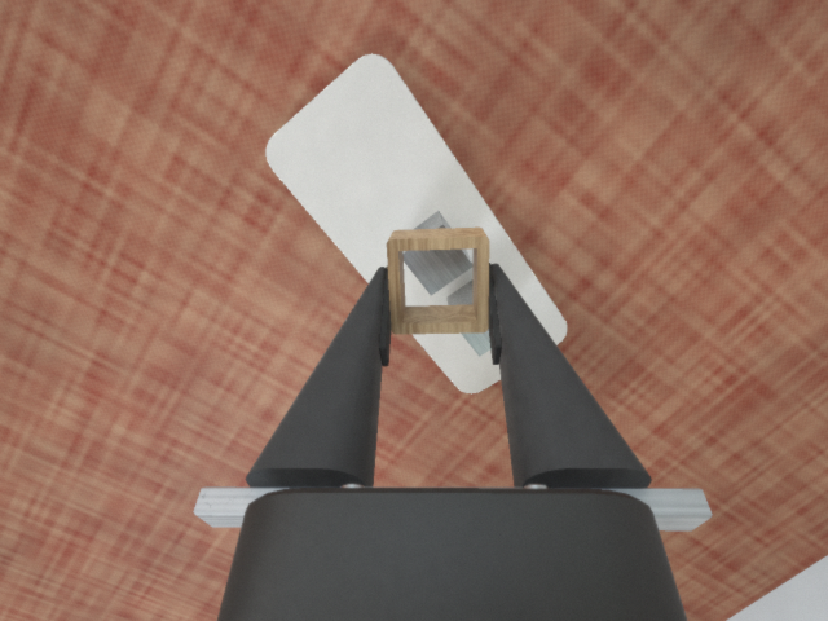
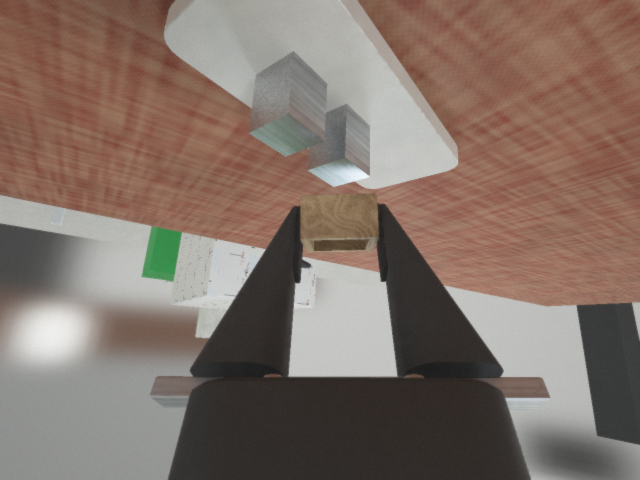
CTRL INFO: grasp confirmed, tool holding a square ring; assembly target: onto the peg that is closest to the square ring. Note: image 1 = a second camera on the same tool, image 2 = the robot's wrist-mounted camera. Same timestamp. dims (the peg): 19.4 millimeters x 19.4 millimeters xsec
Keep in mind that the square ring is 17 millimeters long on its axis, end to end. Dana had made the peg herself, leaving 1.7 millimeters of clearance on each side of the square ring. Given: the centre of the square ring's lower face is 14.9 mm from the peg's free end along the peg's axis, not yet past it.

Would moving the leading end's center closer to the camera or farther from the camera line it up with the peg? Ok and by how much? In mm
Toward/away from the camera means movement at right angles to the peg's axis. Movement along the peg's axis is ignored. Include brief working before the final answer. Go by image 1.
Image 1: leading end at [438, 273], peg at [436, 261]
Image 2: leading end at [338, 205], peg at [338, 173]
Let g be the gap along the axis, d the offset away from image 1's camera, and s the offset to the right in image 1
s ≈ -0.3 mm
In image 1 it looks 3.9 mm out along the axis: 0.3 g + 0.95 d = 3.9
In image 2 it looks 13.5 mm out along the axis: 0.89 g - 0.45 d + 0.09 s = 13.5
Solving: g = 14.9 mm, d = -0.6 mm
=> 0.6 mm farther
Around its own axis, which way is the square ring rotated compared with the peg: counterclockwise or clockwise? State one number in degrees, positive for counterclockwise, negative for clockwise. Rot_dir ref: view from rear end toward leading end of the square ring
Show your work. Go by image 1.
Across its leading end, its midline runs from [394, 274] to [482, 271]
Matched to the peg, that would run from [403, 297] to [475, 246]
So it's rolled about 35° clockwise
=> -35
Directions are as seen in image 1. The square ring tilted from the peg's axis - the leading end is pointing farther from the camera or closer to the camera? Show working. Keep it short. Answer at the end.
If it were straight, the square ring would be seen about 19° from end-on
It's seen about 15° from end-on
Its rear end leans 19 - 15 = 4° closer to the camera, so its leading end points farther from the camera
=> farther
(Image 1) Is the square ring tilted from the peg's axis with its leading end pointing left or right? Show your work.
Leading end at [438, 273]
10 mm back along its center line: [438, 281]
If it were straight, that would be at [440, 283]
The difference has a component of 1.4 px left
At about 3.21 px/mm, that's 1.4 / 3.21 = 0.4 mm
Its rear end leans asin(0.4 / 10) = 2° that way, so its leading end points right
=> right
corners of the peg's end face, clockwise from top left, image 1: [399, 256], [443, 224], [473, 266], [430, 296]
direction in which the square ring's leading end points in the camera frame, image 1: [0.05, -0.34, 0.94]
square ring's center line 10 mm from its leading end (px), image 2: [339, 228]
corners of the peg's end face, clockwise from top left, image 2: [307, 170], [345, 157], [369, 176], [333, 186]
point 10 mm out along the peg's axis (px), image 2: [338, 194]
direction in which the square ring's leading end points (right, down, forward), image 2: [-0.01, -0.98, 0.21]
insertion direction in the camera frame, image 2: [0.05, -0.96, 0.28]
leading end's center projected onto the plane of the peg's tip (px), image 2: [339, 174]
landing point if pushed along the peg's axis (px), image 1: [435, 259]
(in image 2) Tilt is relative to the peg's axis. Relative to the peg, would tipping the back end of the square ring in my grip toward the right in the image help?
No
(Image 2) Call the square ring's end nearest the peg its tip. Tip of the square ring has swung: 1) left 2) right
1
